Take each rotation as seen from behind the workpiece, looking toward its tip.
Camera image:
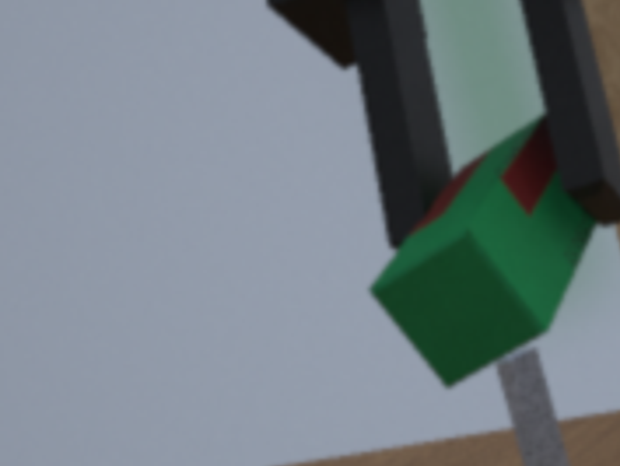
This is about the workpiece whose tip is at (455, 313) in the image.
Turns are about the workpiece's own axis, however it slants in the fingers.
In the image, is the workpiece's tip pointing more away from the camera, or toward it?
Toward
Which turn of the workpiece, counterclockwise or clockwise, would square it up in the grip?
Counterclockwise
